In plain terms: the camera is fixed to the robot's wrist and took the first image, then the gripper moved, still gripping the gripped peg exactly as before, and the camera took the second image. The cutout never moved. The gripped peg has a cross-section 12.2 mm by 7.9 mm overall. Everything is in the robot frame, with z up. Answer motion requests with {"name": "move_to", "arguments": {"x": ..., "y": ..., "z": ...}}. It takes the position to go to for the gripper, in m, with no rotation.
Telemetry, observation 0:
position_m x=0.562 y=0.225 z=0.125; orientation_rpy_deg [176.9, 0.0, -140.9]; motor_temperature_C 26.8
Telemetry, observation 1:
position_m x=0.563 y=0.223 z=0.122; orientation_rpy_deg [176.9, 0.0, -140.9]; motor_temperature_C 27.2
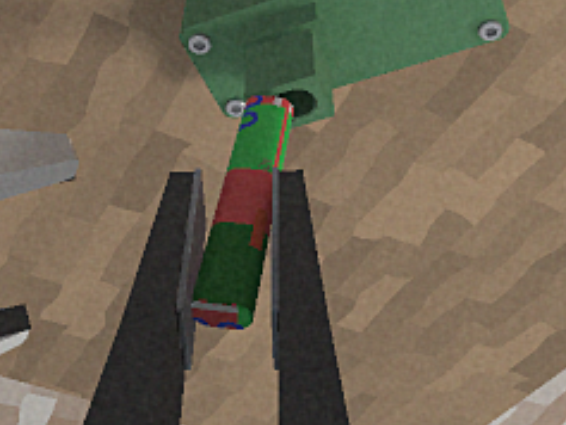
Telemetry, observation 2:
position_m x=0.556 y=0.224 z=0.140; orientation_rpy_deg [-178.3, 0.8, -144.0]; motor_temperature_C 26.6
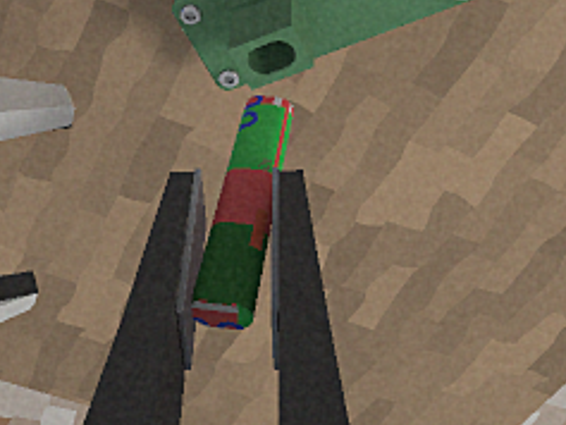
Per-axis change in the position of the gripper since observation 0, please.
x=-0.006 y=-0.001 z=0.015

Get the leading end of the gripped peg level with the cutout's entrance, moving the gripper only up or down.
{"name": "move_to", "arguments": {"x": 0.556, "y": 0.224, "z": 0.119}}
